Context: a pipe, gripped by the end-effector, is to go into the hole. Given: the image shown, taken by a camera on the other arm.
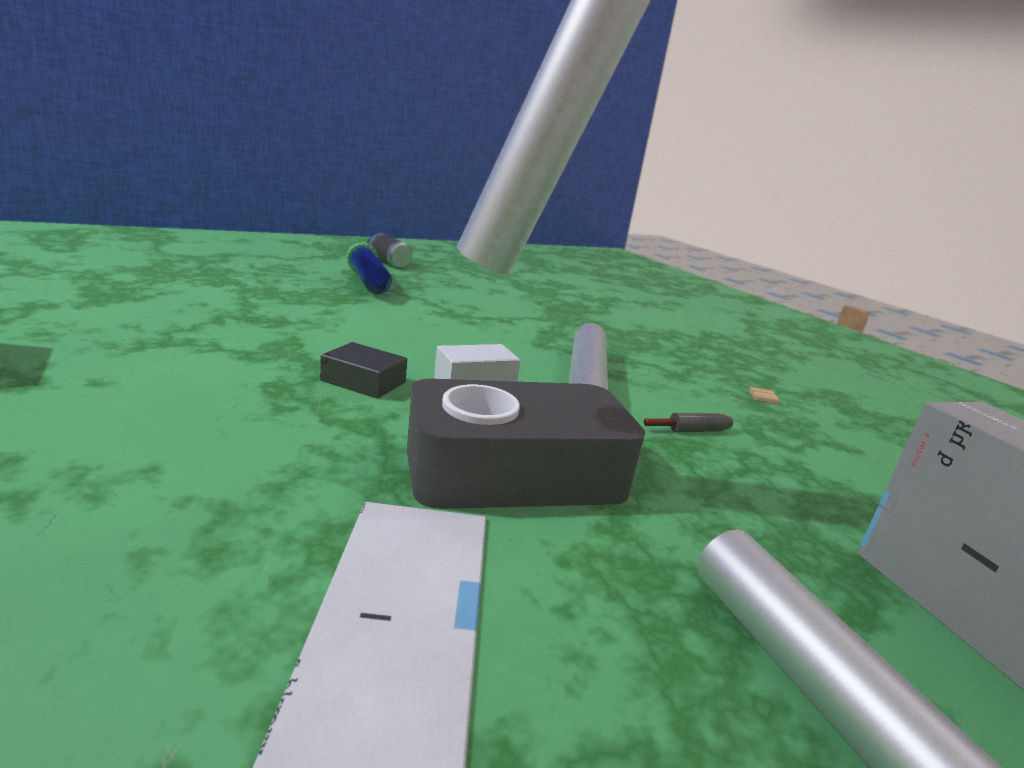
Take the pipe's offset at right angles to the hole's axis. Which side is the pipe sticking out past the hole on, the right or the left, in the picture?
left
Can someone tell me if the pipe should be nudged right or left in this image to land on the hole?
It should be nudged right.
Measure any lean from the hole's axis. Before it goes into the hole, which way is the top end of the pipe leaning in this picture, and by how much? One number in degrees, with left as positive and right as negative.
-19°
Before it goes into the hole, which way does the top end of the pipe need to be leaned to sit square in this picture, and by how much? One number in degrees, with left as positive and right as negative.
19°
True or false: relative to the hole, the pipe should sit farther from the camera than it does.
False
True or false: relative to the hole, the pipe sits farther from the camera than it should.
True
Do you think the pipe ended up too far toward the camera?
No
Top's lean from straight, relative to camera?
2° toward the camera.
